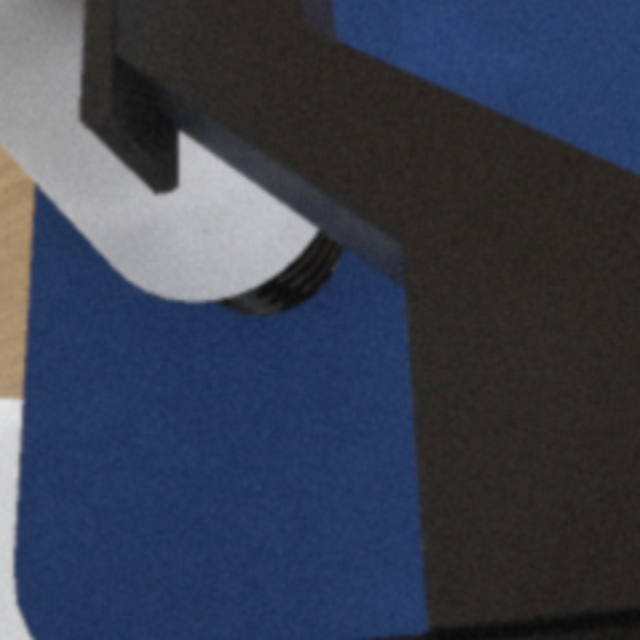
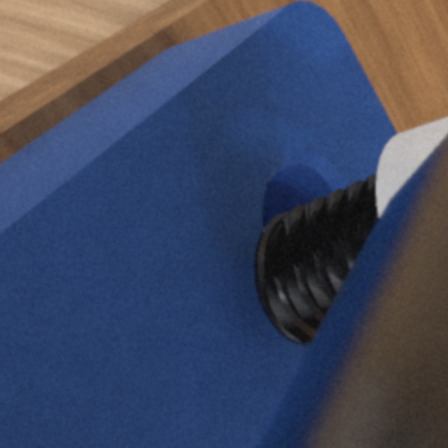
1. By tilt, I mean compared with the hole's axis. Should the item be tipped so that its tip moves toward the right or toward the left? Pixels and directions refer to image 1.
Its tip should move toward the left.
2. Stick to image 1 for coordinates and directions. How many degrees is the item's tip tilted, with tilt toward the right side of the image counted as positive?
4°
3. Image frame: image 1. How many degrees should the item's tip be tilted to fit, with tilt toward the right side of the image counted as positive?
-4°
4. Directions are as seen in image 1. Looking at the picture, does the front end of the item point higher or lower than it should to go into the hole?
lower
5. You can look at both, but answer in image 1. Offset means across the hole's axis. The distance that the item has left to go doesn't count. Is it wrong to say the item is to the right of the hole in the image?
No
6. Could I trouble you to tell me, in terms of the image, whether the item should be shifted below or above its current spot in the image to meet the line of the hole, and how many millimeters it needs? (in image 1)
Above, 12.1 mm
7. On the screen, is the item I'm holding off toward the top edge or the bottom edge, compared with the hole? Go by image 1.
bottom
